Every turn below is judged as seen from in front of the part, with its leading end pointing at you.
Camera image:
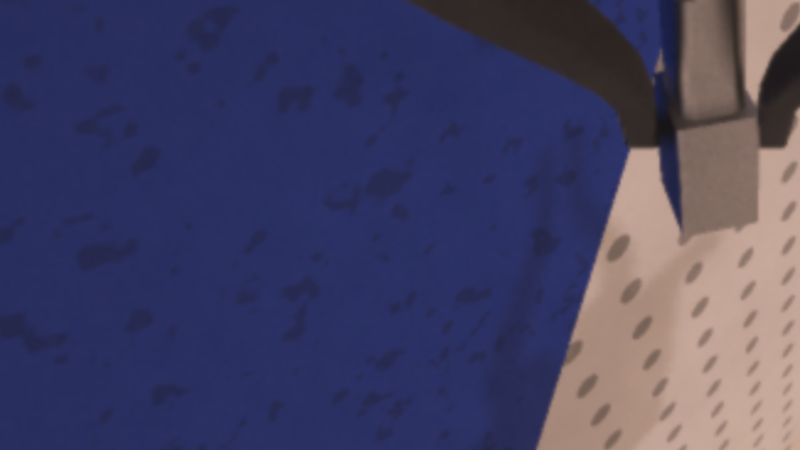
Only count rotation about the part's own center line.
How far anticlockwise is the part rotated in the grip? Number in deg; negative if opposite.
-15.3

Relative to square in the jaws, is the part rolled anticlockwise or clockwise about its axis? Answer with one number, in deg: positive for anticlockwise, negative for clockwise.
-15.3

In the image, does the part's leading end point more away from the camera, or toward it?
Away
